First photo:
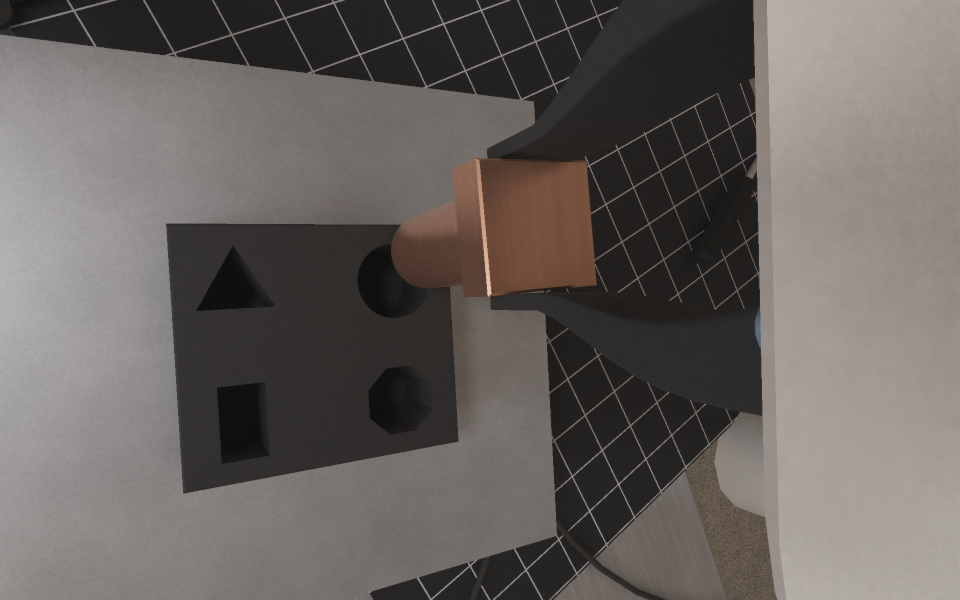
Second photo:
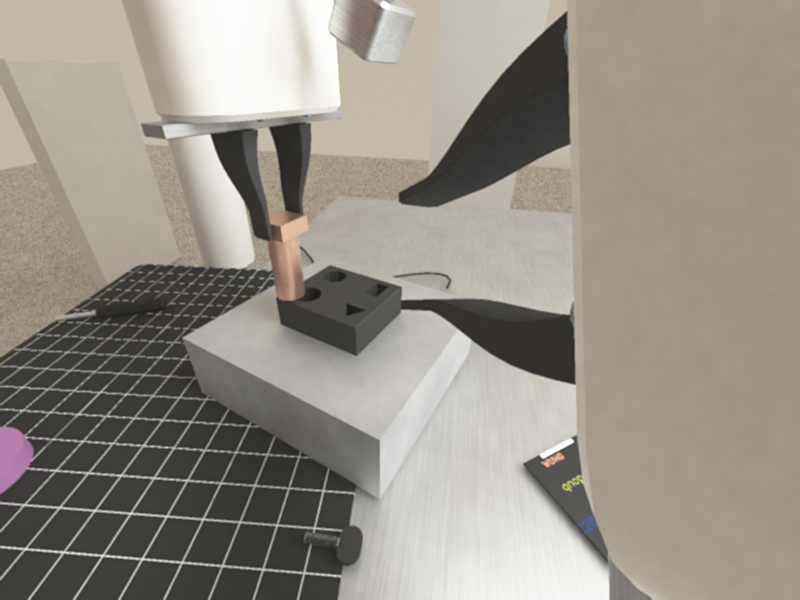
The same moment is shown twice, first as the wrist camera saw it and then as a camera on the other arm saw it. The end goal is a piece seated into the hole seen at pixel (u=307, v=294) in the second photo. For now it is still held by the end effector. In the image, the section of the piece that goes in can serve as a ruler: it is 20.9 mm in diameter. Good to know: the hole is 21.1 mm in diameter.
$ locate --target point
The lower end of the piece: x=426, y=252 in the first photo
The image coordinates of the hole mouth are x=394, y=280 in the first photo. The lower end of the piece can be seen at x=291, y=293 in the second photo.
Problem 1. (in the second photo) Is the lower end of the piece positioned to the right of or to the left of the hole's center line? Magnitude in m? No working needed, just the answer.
left, 0.0121 m
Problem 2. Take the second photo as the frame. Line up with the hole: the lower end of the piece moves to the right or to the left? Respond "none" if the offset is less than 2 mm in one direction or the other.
right
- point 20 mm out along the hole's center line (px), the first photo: x=419, y=277
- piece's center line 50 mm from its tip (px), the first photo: x=515, y=230
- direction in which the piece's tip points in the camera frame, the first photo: [-0.46, 0.01, 0.89]
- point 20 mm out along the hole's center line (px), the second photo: x=304, y=271
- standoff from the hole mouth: 0.0020 m
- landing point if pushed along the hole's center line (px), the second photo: x=291, y=295
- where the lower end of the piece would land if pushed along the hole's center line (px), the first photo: x=423, y=252
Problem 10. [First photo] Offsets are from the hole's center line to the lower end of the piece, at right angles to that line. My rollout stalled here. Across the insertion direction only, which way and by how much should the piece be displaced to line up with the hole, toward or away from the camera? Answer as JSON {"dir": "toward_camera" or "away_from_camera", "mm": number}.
{"dir": "toward_camera", "mm": 10.3}
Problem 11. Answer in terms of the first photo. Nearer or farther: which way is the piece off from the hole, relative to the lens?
Farther
